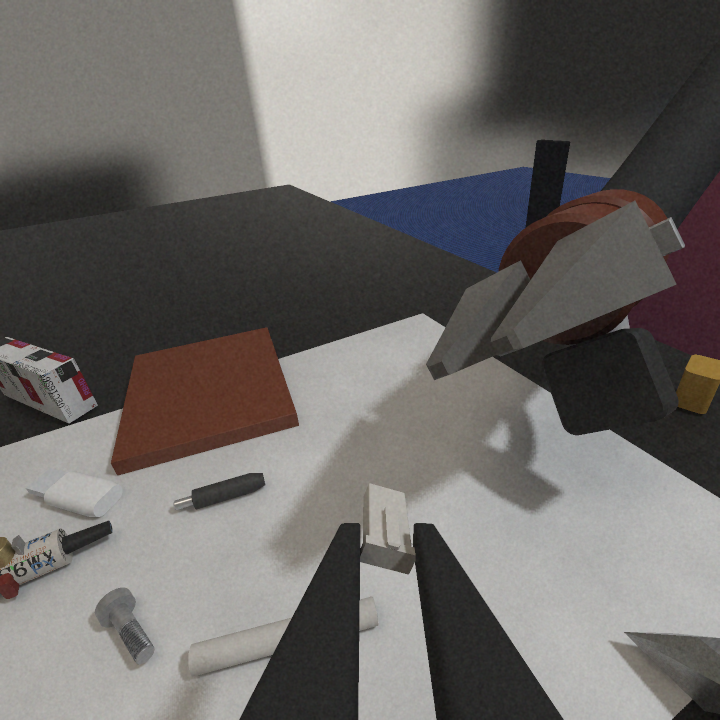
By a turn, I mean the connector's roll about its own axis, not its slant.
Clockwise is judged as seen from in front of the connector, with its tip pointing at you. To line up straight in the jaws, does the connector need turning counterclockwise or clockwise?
clockwise
